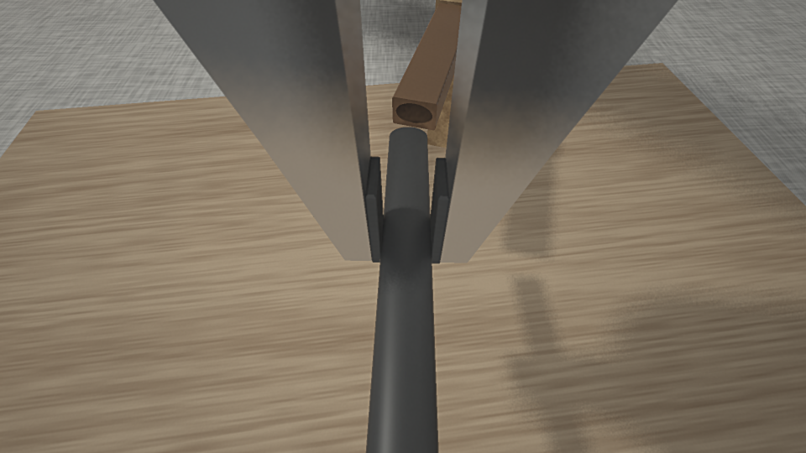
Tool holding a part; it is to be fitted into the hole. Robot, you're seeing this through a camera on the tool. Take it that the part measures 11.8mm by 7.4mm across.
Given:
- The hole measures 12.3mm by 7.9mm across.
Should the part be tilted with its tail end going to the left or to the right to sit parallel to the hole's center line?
Left
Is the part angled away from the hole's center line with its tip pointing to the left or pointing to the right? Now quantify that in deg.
12.7° left
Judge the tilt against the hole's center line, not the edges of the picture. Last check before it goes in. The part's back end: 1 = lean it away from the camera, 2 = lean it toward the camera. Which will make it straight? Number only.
1
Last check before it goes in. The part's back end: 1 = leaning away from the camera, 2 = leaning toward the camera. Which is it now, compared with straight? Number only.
2
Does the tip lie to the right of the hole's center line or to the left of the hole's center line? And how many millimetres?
1.1 mm right
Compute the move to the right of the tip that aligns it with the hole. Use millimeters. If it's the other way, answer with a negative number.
-1.1
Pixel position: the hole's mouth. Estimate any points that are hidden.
[414, 114]
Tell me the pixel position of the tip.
[408, 137]
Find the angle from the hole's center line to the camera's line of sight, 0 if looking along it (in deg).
39.1
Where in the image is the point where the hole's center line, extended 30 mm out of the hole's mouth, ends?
[386, 179]
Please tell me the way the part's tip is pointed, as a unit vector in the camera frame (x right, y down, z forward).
[0.02, -0.77, 0.63]
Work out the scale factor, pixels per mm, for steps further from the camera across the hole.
2.5
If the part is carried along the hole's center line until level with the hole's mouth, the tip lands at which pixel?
[417, 114]
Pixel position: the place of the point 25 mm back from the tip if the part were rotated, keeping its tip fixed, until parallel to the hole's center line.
[384, 196]
